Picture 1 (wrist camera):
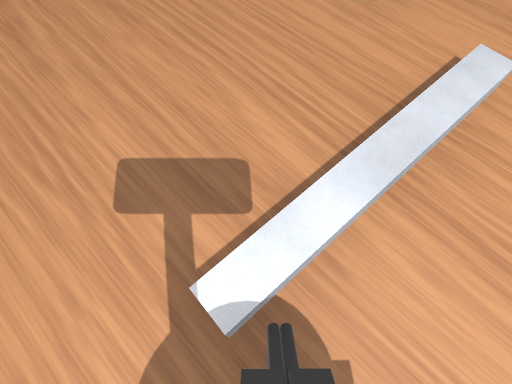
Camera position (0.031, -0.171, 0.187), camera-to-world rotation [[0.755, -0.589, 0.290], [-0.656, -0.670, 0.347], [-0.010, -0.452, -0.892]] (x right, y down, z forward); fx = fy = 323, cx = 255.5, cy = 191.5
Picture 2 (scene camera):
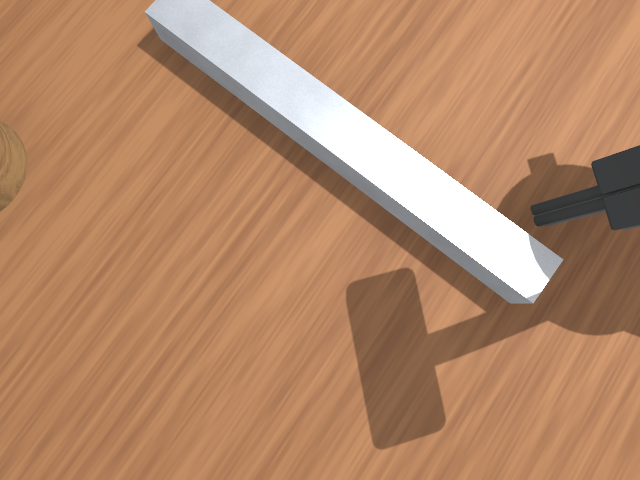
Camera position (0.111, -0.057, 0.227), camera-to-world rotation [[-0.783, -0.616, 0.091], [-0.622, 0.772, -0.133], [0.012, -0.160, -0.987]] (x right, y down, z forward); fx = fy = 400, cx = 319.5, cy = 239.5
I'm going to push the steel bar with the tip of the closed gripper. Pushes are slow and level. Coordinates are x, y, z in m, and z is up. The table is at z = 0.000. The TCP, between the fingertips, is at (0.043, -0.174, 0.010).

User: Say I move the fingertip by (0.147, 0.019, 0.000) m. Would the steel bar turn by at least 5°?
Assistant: No
